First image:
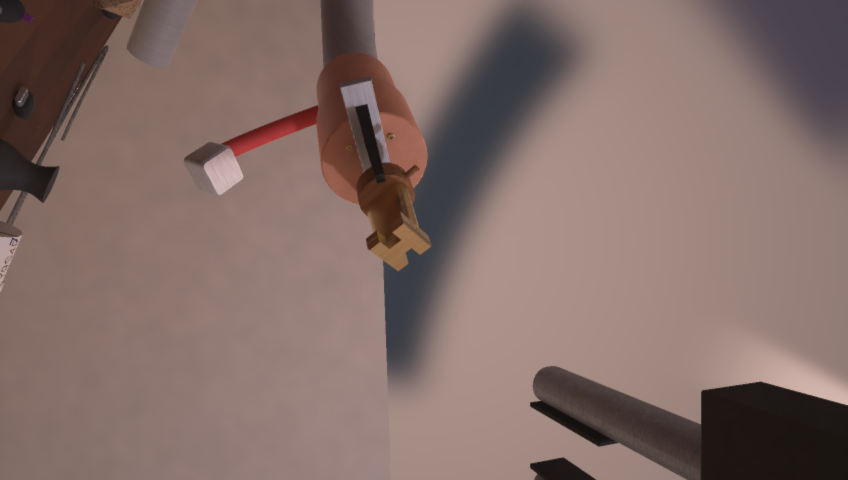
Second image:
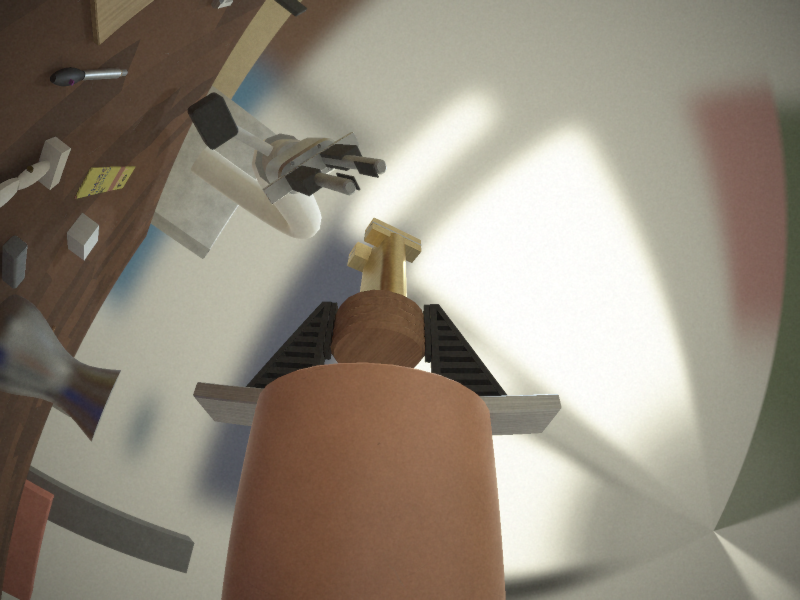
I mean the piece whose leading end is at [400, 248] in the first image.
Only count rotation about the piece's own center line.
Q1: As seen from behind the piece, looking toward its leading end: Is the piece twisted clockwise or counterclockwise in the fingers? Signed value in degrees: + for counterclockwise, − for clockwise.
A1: -29.9
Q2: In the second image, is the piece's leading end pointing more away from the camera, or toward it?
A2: away
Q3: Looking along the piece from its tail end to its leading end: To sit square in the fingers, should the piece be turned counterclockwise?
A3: yes
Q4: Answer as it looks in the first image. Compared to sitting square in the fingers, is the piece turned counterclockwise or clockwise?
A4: counterclockwise
